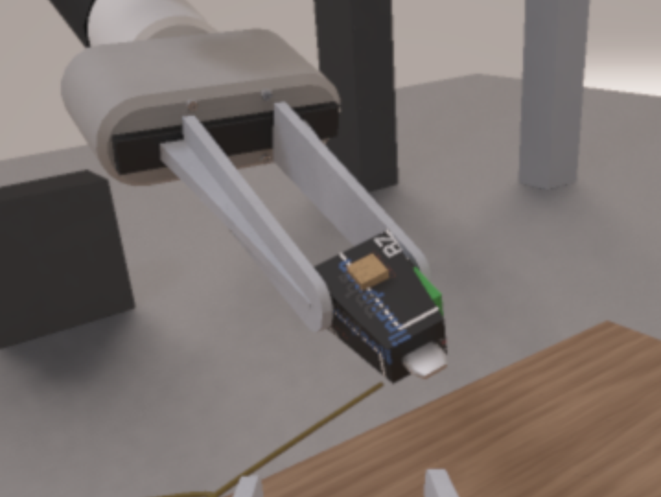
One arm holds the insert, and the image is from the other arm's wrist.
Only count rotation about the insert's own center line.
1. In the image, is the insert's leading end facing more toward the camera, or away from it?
Toward
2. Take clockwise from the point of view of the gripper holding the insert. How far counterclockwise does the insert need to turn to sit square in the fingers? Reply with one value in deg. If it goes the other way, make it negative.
16
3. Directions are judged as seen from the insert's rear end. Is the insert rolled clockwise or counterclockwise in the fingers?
Clockwise
